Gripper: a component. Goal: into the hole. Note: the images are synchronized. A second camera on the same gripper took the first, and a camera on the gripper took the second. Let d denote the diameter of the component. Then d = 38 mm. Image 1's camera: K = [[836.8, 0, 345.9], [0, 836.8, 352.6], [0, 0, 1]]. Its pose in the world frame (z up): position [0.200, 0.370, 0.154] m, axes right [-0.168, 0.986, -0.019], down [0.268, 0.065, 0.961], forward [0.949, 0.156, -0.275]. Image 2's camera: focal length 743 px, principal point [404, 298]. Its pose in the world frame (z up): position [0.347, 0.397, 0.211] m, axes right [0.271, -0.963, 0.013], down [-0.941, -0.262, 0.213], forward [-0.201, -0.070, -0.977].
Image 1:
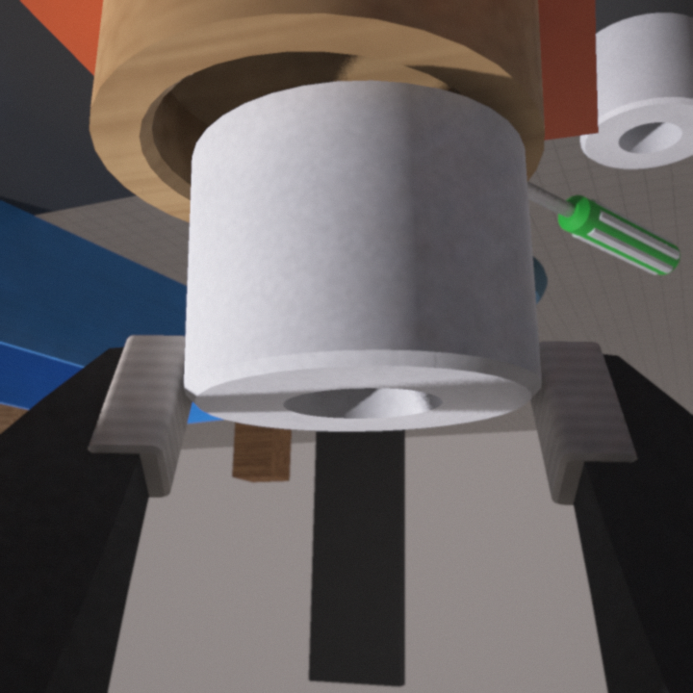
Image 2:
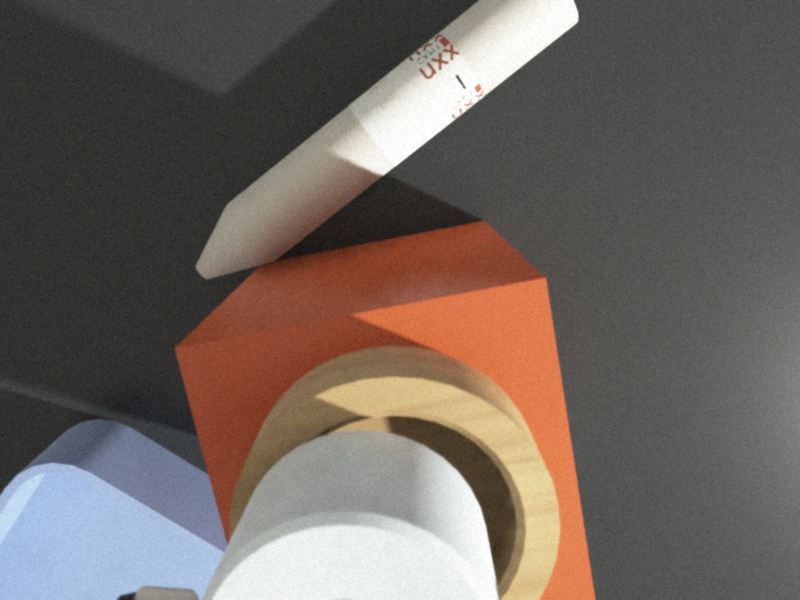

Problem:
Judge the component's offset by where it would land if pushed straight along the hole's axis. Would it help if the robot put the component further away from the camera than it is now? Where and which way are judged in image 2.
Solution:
No
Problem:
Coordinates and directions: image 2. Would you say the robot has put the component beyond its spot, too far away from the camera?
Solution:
Yes
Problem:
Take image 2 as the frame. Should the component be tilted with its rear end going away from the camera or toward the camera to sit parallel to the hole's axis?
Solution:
away
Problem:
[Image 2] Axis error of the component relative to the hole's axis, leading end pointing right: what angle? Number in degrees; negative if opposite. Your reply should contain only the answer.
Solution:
1.8
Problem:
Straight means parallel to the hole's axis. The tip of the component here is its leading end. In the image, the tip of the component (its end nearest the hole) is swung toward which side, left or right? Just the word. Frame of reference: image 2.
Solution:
right
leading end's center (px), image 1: [358, 172]
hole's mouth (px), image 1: [318, 160]
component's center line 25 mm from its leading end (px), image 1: [362, 383]
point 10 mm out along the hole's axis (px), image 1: [316, 238]
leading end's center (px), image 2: [363, 546]
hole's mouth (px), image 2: [395, 534]
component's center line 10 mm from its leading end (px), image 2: [359, 582]
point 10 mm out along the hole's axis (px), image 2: [395, 571]
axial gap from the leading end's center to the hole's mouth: 2 mm
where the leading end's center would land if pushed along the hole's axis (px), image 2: [364, 538]
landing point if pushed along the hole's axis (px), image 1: [358, 155]
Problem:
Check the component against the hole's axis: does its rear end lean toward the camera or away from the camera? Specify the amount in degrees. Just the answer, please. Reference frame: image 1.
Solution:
away, 1.5°
